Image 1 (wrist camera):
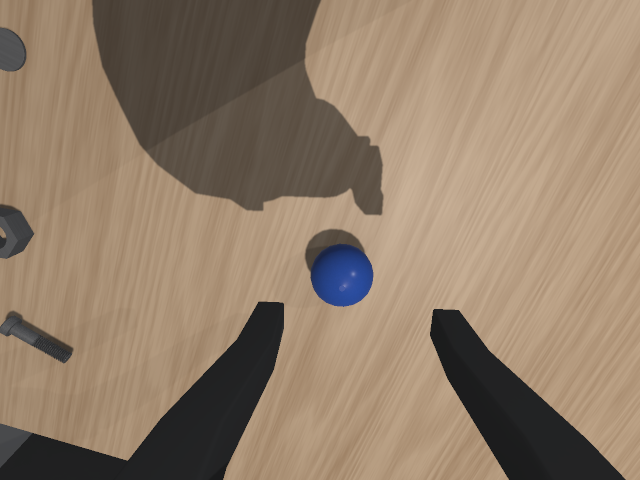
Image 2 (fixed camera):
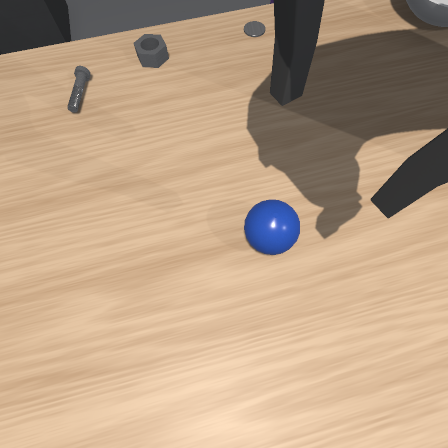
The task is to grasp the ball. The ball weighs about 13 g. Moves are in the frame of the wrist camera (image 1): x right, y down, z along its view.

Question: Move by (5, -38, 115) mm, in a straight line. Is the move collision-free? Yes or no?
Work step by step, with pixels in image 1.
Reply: Path of the gripper's tip: (357, 319) to (348, 226)
Height above the table: 94 mm to -27 mm
After 94 mm, a finger hits the table at (397, 232).
Answer: No

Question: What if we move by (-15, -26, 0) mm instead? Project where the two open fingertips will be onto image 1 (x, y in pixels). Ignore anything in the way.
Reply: (244, 246) and (391, 251)

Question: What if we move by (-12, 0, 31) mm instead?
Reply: (263, 303) and (385, 308)
